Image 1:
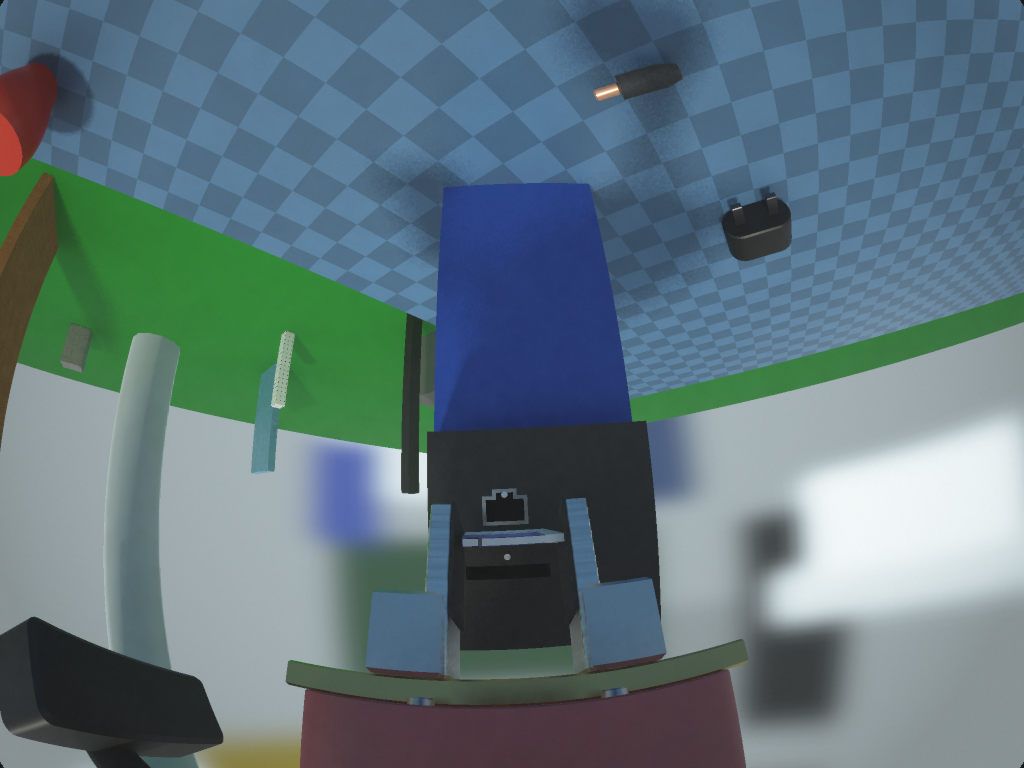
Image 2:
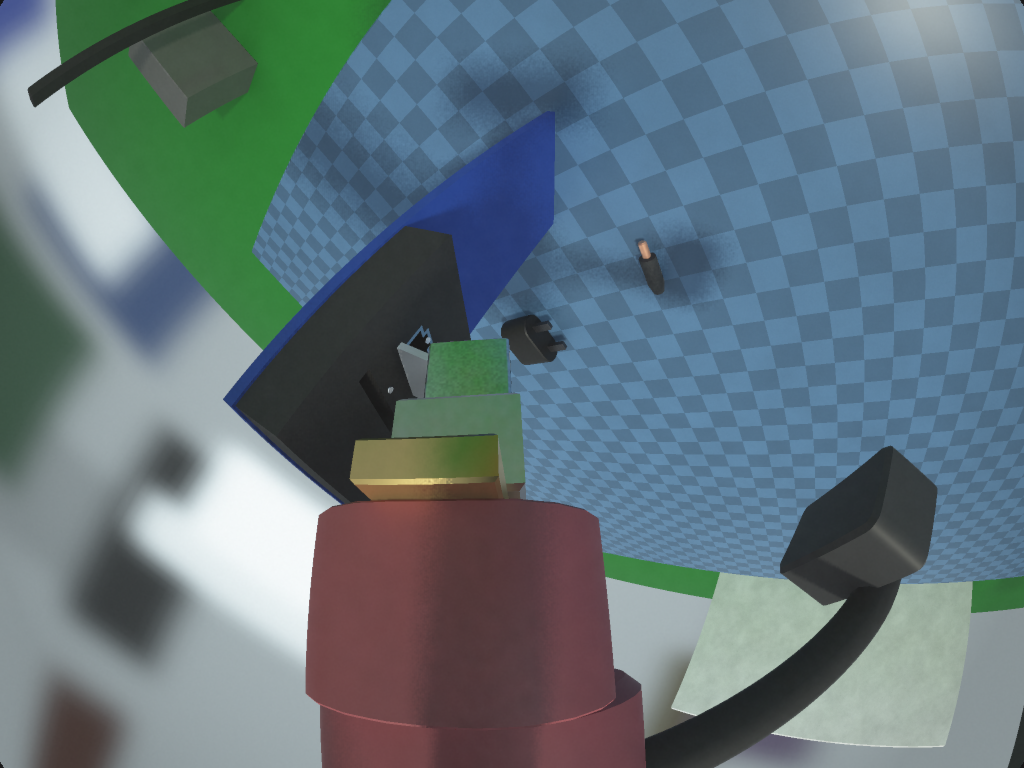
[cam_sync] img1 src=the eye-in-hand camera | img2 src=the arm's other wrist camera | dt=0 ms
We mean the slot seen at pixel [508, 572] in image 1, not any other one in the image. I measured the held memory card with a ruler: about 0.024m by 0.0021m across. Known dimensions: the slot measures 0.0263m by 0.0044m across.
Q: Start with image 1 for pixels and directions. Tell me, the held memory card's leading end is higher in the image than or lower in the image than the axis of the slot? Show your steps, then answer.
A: Leading end at (504, 534), slot at (508, 572)
Gap along the axis ≈ 1.1 mm
Pushed straight in, it lands at (504, 533)
Its miss has a component of 38.4 px toward the top of the picture
Scale that way ≈ 3.1 px/mm
Offset = 38.4 / 3.1 = 12.4 mm
Answer: Higher
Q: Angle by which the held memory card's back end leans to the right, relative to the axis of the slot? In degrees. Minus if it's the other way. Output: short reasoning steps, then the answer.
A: Leading end at (504, 534)
30 mm back along its center line: (513, 540)
If it were straight, that would be at (502, 541)
The difference has a component of 10.4 px to the right
At about 4.26 px/mm, that's 10.4 / 4.26 = 2.4 mm
Its back end leans asin(2.4 / 30) = 5° that way, so its leading end points to the left
Answer: 5
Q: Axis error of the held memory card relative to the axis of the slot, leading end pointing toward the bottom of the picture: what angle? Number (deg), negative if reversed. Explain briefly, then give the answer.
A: Leading end at (504, 534)
30 mm back along its center line: (513, 540)
If it were straight, that would be at (502, 541)
The difference has a component of 1.3 px toward the top of the picture
At about 4.13 px/mm, that's 1.3 / 4.13 = 0.3 mm
Its back end leans asin(0.3 / 30) = 1° that way, so its leading end points toward the bottom of the picture
Answer: 1
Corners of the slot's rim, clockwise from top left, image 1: (465, 566), (549, 562), (550, 576), (466, 580)
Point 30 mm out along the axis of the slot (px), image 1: (507, 591)
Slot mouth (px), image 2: (380, 403)
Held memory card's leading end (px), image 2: (407, 370)
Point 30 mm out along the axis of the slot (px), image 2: (472, 446)
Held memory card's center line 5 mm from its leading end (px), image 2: (421, 377)
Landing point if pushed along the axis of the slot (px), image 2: (404, 369)
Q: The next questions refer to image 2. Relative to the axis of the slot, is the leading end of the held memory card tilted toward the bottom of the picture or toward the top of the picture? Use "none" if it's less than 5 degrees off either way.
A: none
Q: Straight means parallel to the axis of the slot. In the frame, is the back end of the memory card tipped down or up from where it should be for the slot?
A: down
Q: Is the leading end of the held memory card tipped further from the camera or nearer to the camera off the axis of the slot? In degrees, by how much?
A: 4 degrees nearer
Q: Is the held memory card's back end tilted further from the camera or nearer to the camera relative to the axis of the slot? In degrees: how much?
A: 4 degrees further
